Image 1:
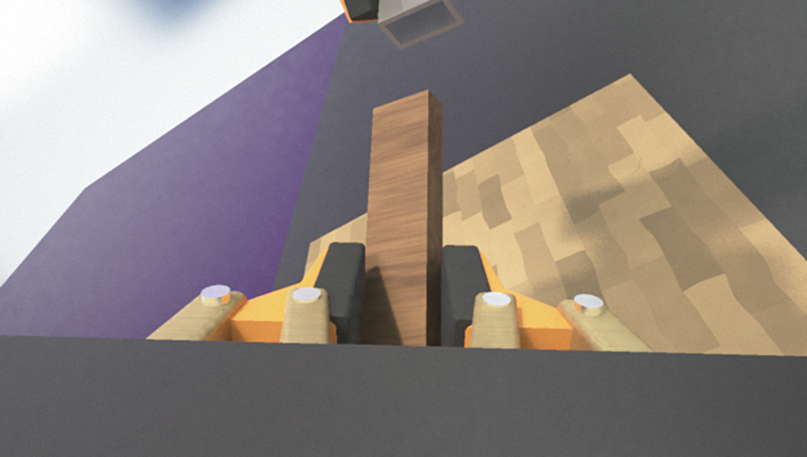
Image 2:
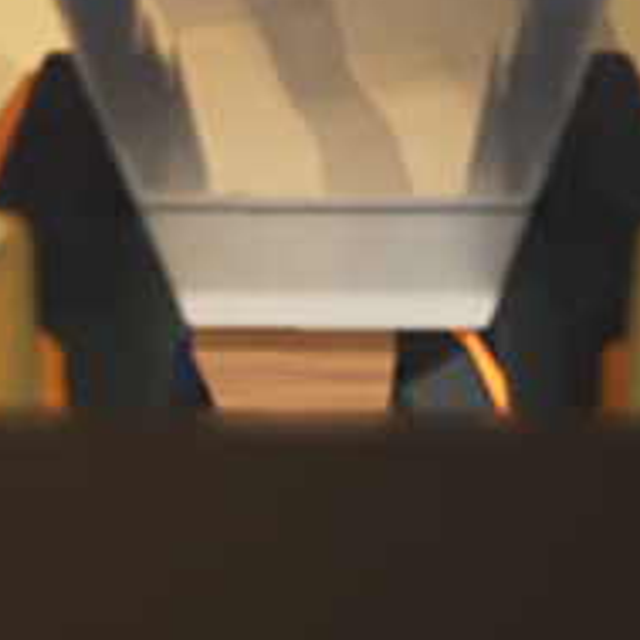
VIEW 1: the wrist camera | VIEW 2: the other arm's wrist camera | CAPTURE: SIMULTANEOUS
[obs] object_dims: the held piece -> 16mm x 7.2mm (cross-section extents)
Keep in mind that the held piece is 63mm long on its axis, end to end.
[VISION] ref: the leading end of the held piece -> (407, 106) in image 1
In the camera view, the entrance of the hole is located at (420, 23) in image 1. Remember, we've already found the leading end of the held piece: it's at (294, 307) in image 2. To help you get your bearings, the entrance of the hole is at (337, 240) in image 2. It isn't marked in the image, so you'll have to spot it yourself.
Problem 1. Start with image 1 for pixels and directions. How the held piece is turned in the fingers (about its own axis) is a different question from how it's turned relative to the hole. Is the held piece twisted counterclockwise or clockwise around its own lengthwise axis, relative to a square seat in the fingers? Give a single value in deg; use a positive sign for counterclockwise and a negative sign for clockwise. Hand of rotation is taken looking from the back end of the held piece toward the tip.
32

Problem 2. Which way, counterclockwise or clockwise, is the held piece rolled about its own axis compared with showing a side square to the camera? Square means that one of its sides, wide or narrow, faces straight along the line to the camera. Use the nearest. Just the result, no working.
Counterclockwise
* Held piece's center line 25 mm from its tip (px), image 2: (301, 360)
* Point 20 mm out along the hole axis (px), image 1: (419, 86)
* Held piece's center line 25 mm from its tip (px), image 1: (405, 197)
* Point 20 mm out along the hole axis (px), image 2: (338, 299)

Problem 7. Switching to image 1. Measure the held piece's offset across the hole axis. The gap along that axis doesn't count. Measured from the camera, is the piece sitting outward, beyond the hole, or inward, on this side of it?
Outward

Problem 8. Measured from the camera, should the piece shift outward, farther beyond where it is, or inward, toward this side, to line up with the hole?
Inward
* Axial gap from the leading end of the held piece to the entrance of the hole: 24.7 mm

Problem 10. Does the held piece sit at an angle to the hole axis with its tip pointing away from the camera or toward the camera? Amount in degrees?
0°
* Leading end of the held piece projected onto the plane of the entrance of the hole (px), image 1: (409, 29)

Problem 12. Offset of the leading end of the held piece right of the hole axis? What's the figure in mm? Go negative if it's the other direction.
-2.8

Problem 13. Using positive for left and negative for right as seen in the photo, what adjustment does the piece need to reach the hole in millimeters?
-2.8 mm
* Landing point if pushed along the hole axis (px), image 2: (285, 235)
